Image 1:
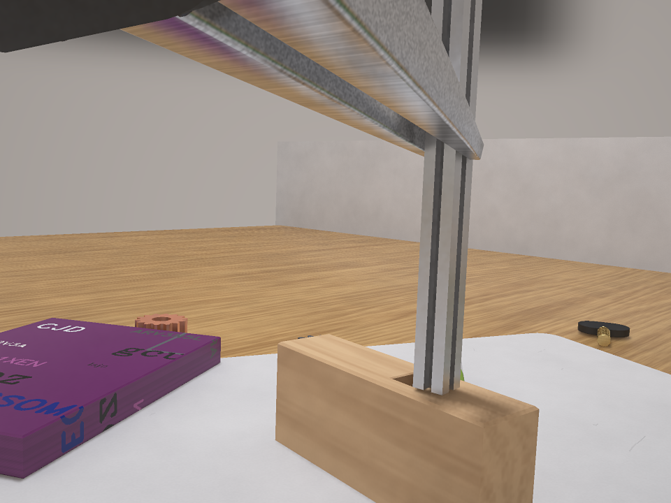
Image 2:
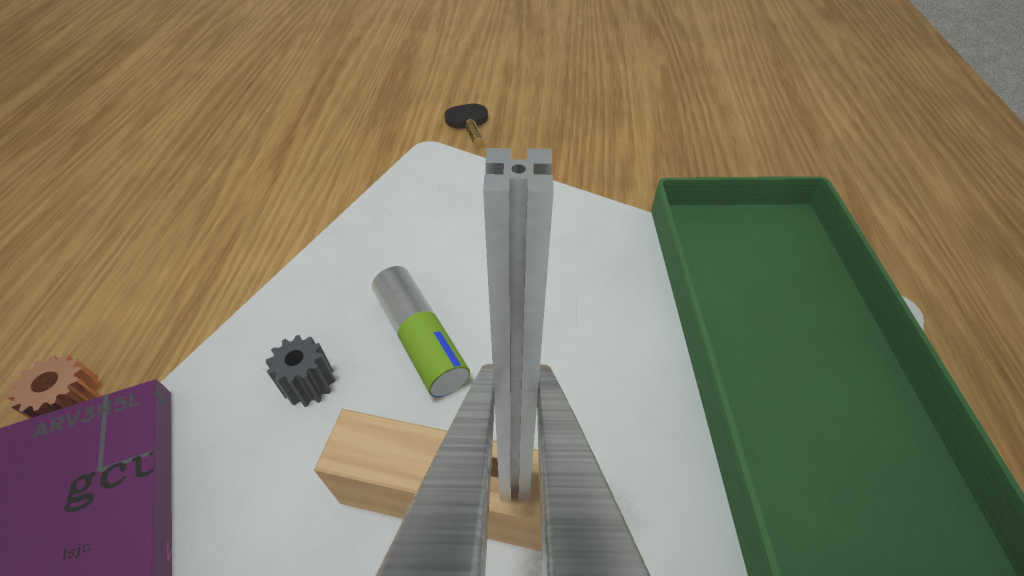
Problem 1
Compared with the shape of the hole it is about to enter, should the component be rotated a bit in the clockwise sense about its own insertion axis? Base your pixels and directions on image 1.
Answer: Yes

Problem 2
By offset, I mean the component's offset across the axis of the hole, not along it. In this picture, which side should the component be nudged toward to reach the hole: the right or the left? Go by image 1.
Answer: It should be nudged toward the left.

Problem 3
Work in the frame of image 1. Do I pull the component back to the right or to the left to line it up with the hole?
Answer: left

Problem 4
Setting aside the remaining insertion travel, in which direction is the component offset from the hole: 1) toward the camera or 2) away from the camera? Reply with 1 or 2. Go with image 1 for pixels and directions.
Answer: 1

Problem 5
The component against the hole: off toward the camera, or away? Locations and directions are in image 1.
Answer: toward the camera
